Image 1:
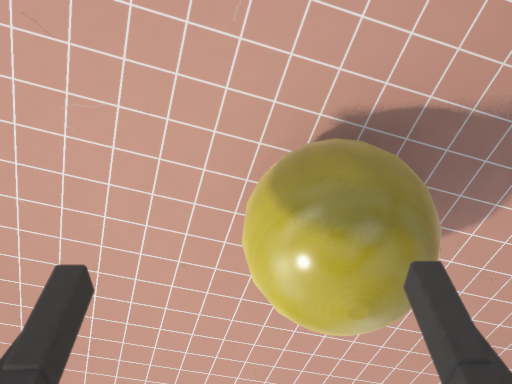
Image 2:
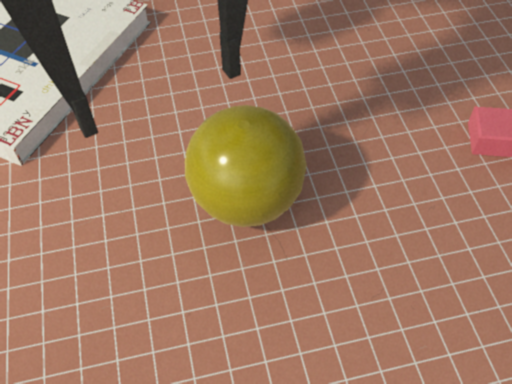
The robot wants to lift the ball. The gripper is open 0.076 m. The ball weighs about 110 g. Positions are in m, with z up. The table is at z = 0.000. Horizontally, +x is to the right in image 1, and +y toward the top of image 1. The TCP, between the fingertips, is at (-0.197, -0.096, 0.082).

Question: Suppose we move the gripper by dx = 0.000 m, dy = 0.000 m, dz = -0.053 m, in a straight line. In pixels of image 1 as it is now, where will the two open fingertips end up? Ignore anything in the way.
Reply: (138, 161) and (358, 160)

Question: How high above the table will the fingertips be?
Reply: 0.029 m

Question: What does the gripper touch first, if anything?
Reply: The ball
